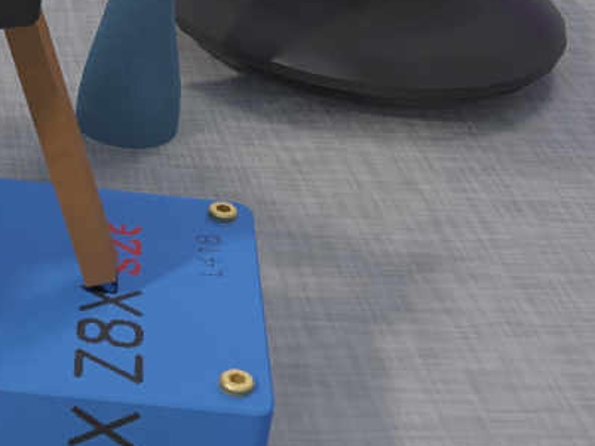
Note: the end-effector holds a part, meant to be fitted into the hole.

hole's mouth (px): (101, 279)
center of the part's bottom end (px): (102, 271)
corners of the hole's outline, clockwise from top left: (86, 265), (118, 268), (117, 294), (84, 291)
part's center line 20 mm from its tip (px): (68, 162)
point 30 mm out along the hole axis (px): (122, 110)
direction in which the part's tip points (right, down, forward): [0.25, 0.87, 0.42]
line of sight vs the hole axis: 57°
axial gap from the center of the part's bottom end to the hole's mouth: 2 mm
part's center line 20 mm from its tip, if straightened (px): (115, 158)
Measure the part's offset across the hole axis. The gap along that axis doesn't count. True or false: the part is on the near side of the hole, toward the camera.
True
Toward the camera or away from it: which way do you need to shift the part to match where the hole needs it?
Away
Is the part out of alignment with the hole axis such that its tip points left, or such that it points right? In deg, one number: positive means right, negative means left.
21
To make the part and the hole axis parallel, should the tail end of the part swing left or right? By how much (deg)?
21° right
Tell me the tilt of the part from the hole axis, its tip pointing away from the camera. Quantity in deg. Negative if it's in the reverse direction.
2
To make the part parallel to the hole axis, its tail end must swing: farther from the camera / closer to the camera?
farther
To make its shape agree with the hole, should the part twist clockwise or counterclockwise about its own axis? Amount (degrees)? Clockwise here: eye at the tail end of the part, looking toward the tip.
1° counterclockwise
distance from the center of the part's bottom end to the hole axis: 1 mm
